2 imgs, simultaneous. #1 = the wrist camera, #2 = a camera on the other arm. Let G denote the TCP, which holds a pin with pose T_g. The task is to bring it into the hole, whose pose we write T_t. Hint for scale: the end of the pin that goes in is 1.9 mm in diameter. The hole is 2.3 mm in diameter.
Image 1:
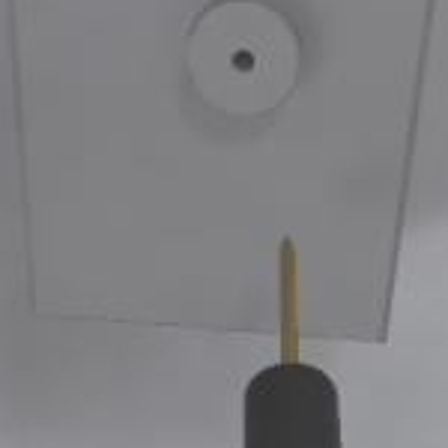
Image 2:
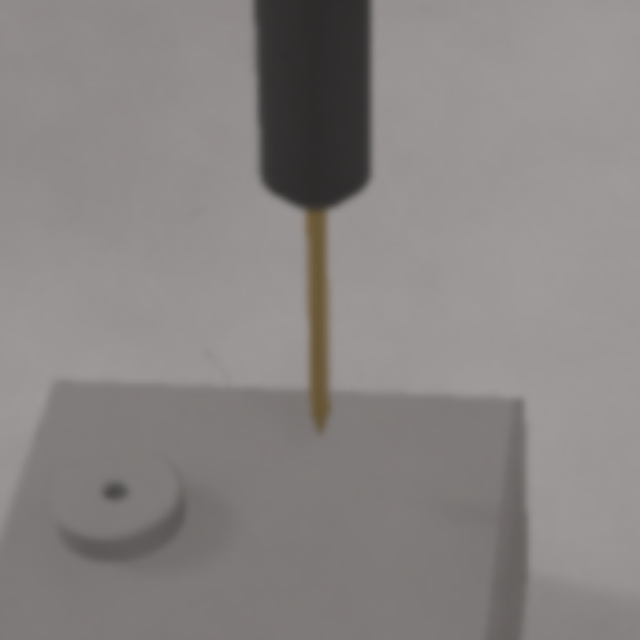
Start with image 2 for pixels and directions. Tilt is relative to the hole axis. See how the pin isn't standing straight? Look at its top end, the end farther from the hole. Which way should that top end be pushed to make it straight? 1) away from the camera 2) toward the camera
2
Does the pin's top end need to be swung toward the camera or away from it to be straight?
The top end needs to be swung toward the camera.
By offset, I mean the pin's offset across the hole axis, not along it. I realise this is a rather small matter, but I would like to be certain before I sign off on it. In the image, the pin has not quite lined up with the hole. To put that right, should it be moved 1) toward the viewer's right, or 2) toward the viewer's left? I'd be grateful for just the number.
2
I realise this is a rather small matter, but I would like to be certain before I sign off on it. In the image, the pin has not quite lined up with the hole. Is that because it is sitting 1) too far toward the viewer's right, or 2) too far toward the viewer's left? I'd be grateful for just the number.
1
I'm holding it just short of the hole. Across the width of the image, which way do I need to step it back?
To the left.
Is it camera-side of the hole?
No.
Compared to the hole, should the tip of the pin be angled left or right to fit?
Right.
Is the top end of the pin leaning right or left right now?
Right
